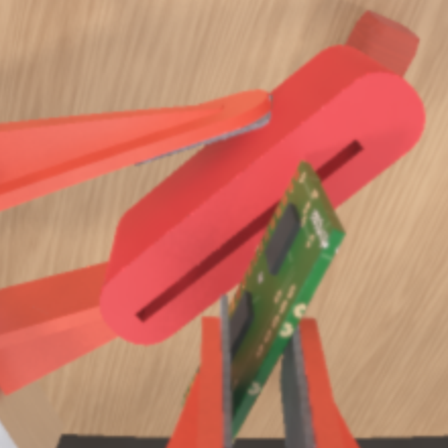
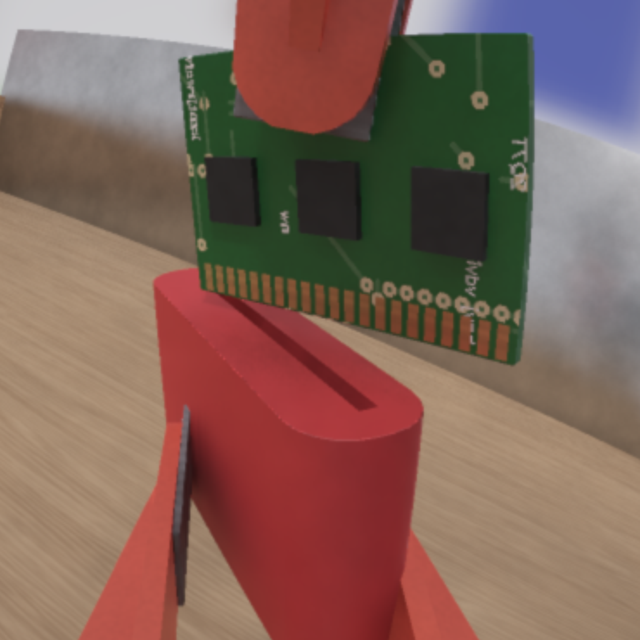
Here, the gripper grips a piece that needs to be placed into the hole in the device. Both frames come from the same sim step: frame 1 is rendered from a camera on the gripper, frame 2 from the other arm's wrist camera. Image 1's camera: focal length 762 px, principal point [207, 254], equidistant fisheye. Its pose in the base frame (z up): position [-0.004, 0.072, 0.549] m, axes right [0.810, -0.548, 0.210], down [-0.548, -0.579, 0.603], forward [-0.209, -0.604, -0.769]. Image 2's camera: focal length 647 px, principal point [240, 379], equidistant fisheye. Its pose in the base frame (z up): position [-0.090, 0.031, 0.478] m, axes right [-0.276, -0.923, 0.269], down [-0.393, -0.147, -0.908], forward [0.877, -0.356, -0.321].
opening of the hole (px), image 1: [245, 234]
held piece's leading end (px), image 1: [243, 287]
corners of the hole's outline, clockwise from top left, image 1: [134, 314], [356, 138], [364, 148], [143, 323]
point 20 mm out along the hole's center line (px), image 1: [256, 291]
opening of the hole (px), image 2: [272, 331]
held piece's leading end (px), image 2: [337, 319]
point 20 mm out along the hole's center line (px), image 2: [268, 161]
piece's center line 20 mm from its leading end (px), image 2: [331, 141]
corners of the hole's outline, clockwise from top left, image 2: [207, 286], [220, 284], [378, 406], [359, 411]
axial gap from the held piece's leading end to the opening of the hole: 2.4 mm
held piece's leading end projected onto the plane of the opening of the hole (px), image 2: [336, 338]
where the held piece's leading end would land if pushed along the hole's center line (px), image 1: [242, 281]
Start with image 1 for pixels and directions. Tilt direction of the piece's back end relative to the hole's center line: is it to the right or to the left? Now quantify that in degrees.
left, 1°
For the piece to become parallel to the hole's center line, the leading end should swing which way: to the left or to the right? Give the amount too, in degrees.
left, 1°
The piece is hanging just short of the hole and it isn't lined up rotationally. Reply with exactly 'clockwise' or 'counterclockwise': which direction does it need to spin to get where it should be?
clockwise
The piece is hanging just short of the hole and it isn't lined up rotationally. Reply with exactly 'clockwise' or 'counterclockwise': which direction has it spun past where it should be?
counterclockwise
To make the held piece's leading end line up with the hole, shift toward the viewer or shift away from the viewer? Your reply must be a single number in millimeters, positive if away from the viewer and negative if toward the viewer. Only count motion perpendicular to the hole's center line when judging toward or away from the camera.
-7.6
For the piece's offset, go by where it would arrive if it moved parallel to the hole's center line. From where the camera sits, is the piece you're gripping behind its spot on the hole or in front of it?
Behind
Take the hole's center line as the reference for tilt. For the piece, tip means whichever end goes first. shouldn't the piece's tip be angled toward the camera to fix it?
yes
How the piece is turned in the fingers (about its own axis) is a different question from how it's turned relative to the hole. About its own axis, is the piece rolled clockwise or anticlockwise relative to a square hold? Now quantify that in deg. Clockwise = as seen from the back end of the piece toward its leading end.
clockwise, 23°
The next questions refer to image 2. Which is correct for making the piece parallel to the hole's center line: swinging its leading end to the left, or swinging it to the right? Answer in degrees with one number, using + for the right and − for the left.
-2
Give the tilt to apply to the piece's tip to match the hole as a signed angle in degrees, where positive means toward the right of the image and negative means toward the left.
-2°
